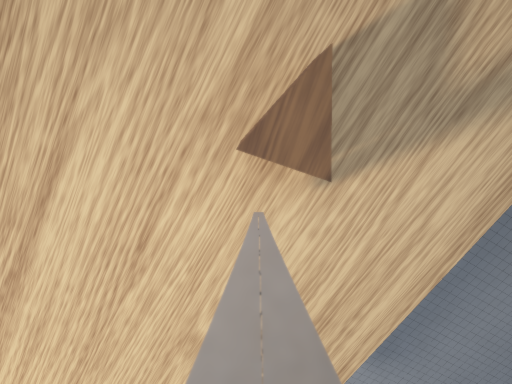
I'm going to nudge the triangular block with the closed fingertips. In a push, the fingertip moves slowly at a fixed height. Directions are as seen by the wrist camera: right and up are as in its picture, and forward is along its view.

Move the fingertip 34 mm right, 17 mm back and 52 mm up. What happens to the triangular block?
It slides, and turns counterclockwise by about 35° (seen from above).
